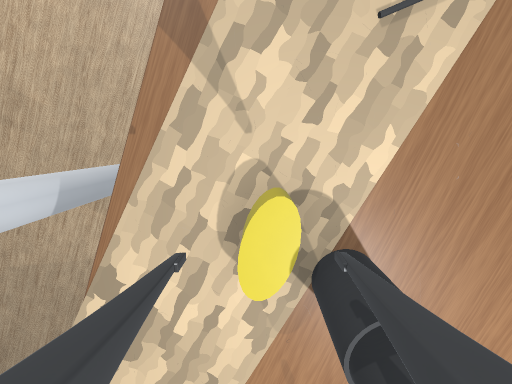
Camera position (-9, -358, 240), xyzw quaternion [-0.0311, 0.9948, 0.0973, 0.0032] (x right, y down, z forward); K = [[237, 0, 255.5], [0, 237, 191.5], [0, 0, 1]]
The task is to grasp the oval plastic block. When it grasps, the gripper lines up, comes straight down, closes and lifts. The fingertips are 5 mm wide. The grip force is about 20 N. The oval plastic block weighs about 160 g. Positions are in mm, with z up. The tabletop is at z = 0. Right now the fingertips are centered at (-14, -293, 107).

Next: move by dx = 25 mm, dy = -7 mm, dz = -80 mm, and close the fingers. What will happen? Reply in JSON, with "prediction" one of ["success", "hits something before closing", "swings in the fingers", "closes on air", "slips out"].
{"prediction": "hits something before closing"}

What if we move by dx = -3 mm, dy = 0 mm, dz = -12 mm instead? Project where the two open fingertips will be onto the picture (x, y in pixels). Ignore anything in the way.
(196, 247) and (333, 246)

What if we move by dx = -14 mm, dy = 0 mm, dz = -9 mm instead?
(211, 250) and (351, 249)

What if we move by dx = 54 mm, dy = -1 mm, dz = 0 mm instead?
(97, 248) and (245, 247)

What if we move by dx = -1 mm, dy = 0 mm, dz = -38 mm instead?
(202, 232) and (319, 232)
